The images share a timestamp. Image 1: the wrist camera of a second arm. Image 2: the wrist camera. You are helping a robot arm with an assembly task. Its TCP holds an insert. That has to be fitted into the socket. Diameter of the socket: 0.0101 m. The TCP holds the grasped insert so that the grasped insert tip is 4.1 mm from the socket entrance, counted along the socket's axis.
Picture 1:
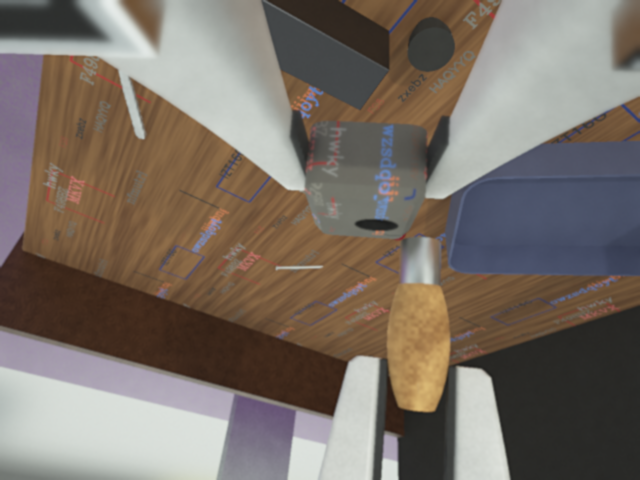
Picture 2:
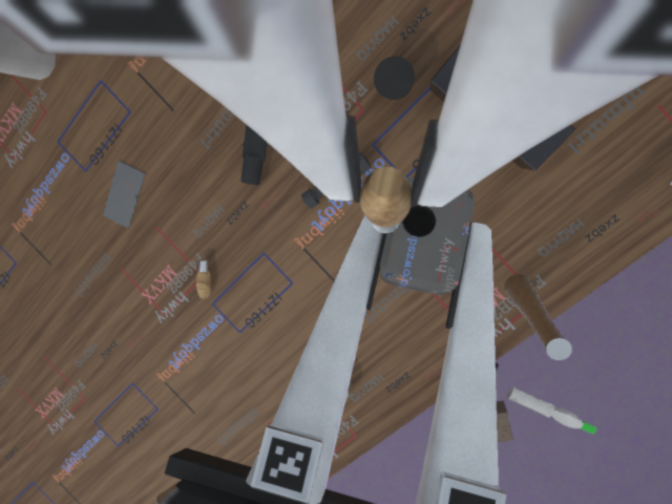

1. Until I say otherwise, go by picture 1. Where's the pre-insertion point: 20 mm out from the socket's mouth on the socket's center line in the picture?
[371, 307]
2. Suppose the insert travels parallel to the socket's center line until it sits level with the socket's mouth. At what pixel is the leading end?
[420, 225]
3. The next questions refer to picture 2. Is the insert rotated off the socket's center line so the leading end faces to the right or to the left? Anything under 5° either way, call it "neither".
neither
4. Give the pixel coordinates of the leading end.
[385, 219]
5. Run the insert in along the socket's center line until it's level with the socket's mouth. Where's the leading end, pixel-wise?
[385, 222]
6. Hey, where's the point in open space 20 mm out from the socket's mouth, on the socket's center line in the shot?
[425, 204]
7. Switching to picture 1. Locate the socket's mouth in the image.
[376, 225]
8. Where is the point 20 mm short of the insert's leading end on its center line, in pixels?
[418, 329]
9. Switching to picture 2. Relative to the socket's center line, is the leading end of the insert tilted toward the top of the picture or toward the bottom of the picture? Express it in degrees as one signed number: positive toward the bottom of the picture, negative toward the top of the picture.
0
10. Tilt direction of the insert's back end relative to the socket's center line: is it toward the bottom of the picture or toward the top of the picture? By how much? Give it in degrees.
0°
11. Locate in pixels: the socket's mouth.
[419, 220]
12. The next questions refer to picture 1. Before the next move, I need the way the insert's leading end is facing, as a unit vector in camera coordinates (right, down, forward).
[0.08, -0.97, 0.24]
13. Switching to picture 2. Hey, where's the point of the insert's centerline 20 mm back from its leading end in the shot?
[385, 201]
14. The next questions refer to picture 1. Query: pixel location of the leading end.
[420, 241]
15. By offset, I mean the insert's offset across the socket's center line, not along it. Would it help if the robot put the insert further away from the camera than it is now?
Yes
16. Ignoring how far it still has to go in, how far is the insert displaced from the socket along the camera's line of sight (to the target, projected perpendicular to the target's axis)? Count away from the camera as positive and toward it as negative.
-2 mm
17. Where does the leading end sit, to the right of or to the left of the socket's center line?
right
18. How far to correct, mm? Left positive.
11 mm
